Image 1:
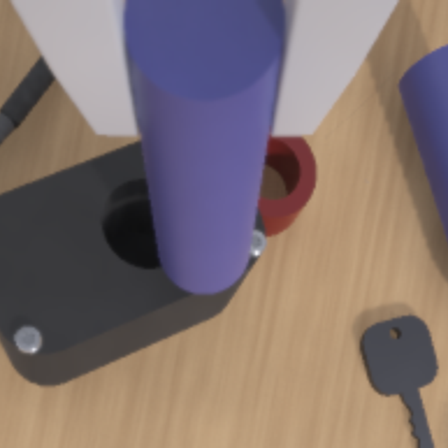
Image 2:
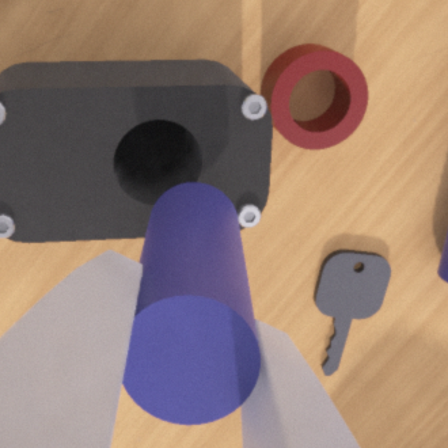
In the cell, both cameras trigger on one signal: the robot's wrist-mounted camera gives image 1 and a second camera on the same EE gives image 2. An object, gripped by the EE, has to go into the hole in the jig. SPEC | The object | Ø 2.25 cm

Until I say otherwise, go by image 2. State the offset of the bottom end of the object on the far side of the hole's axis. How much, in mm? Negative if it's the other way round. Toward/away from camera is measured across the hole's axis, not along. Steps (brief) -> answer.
Image 2: leading end at (193, 225), hole at (158, 163)
Image 1: leading end at (204, 248), hole at (146, 224)
Let g be the gap along the axis, d the offset away from image 2's camera, and s the offset to the right in image 2
s ≈ 2.8 mm
In image 2 it looks 17.8 mm out along the axis: 0.32 g + 0.95 d - 0.02 s = 17.8
In image 1 it looks -1.4 mm out along the axis: 0.42 g - 0.47 d + 0.77 s = -1.4
Solving: g = 9.1 mm, d = 15.7 mm
Final answer: 15.7

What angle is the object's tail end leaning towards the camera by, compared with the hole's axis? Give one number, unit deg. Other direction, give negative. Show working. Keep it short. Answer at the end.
Leading end at (193, 225)
50 mm back along its center line: (190, 304)
If it were straight, that would be at (233, 325)
The difference has a component of 32.8 px nearer to the camera
At about 4.62 px/mm, that's 32.8 / 4.62 = 7.1 mm
Its tail end leans asin(7.1 / 50) = 8° that way, so its leading end points further from the camera
Final answer: 8

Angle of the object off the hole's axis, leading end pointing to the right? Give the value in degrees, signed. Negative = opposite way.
7
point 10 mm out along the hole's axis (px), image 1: (150, 205)
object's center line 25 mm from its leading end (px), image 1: (204, 196)
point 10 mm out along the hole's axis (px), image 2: (162, 175)
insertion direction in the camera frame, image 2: [-0.13, -0.37, 0.92]
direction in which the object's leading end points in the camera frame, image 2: [0.03, -0.28, 0.96]
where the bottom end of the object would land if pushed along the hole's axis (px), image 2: (188, 212)
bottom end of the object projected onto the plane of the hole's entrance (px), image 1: (197, 263)

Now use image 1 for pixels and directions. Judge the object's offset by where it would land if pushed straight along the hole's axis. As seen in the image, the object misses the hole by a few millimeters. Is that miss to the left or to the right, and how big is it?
To the right, 15.4 mm
